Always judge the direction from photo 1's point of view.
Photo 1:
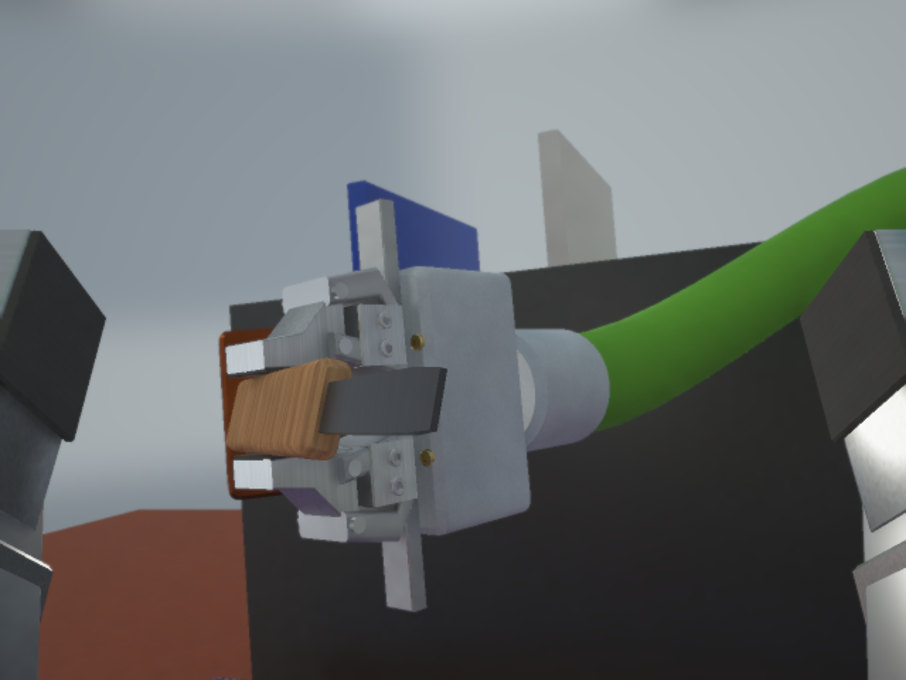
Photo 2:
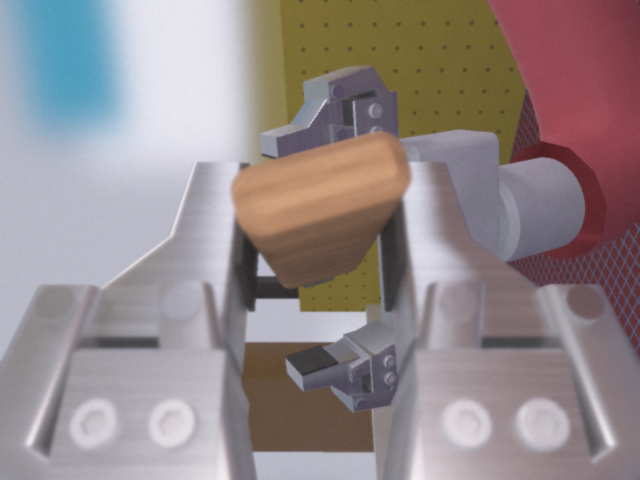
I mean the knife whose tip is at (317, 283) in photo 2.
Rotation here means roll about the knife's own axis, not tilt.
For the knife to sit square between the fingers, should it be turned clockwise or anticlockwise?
Anticlockwise
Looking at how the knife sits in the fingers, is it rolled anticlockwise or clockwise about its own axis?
Clockwise
